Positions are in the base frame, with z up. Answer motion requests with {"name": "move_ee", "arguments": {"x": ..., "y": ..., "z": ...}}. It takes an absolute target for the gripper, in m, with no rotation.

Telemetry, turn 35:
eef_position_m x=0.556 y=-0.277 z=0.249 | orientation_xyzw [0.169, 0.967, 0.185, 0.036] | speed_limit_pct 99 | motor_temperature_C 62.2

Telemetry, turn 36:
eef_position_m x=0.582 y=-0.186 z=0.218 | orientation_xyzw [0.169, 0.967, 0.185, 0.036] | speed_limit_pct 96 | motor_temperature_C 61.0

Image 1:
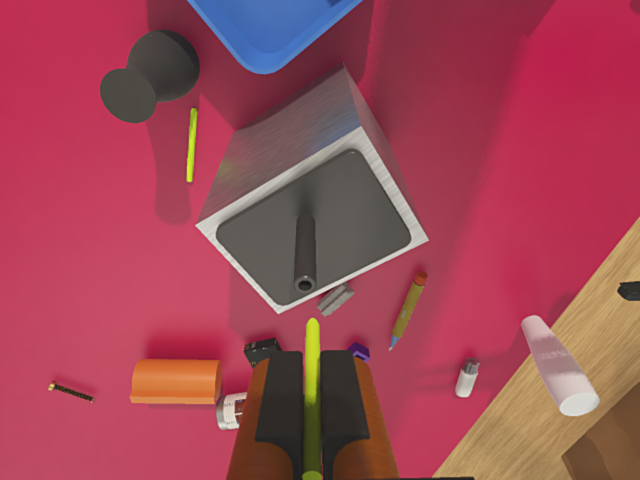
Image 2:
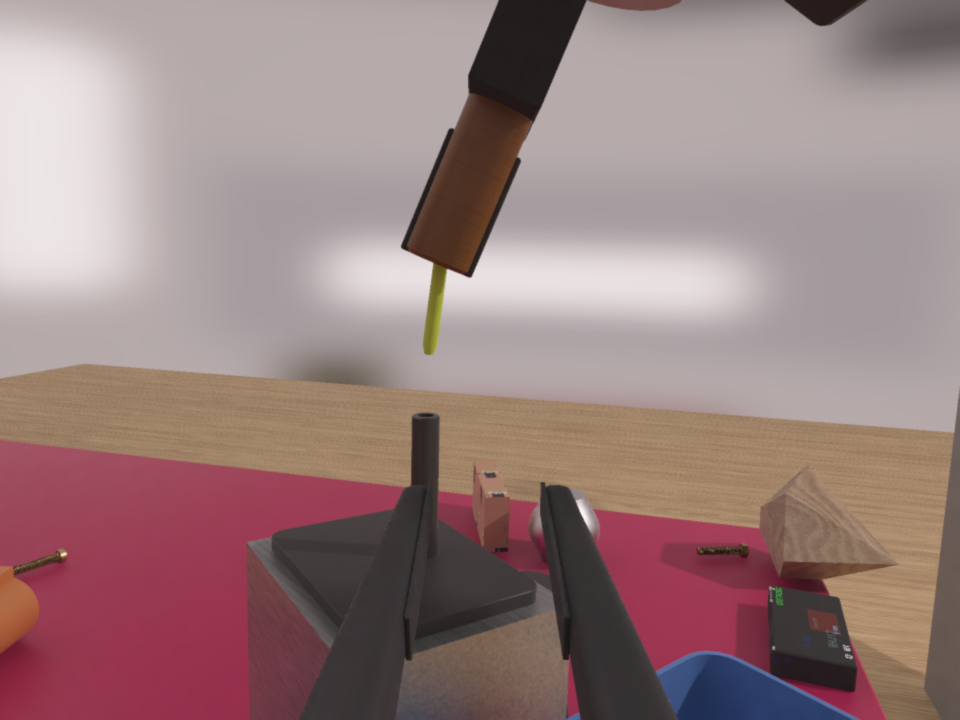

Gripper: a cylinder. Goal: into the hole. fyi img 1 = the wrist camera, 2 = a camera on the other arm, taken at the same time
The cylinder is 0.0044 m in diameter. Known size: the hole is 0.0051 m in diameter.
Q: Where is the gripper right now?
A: x=0.582 y=-0.186 z=0.218

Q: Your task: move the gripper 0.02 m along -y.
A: {"name": "move_ee", "arguments": {"x": 0.582, "y": -0.206, "z": 0.218}}

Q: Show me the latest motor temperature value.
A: 61.0 C
